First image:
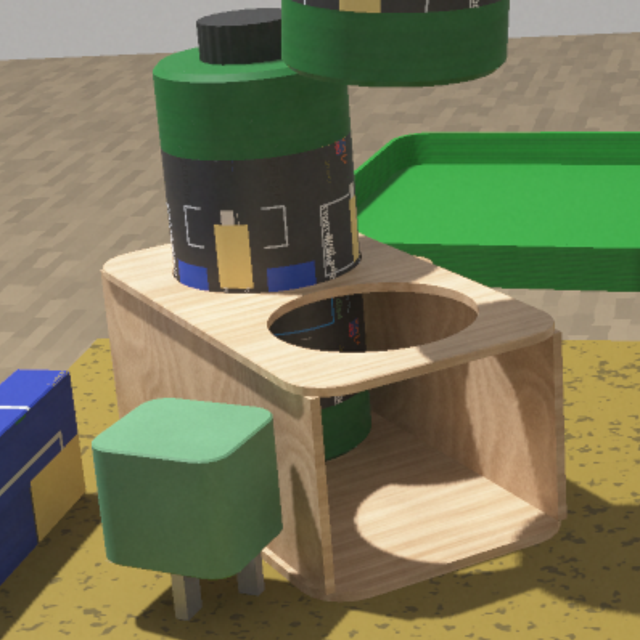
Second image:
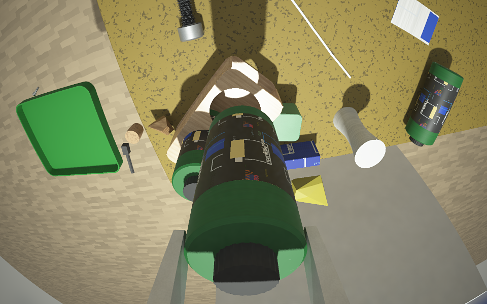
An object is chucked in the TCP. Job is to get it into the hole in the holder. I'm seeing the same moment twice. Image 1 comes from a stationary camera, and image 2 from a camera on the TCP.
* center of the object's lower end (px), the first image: (393, 63)
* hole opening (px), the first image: (372, 315)
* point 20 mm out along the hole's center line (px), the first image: (367, 250)
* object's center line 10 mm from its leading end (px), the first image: (394, 26)
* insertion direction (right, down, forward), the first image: [0.09, 0.93, 0.36]
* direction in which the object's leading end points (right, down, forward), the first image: [0.01, 0.92, 0.39]
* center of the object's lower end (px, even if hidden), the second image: (242, 136)
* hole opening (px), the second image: (235, 112)
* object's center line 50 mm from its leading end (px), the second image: (243, 167)
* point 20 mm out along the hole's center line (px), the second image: (235, 120)
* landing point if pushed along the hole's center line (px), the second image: (241, 101)
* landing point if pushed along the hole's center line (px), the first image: (409, 326)
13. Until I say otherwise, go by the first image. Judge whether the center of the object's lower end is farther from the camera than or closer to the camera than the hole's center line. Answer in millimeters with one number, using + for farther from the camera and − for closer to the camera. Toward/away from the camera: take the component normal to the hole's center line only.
-12
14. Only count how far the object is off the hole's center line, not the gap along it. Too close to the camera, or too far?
Too close.
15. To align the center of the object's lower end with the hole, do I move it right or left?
left
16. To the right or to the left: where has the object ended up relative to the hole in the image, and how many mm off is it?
To the right, 10 mm
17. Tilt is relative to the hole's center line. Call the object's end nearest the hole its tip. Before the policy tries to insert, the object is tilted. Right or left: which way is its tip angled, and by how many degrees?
Left, 5 degrees
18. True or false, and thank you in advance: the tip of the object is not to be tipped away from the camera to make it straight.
True
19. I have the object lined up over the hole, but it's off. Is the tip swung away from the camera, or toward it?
Away from the camera.
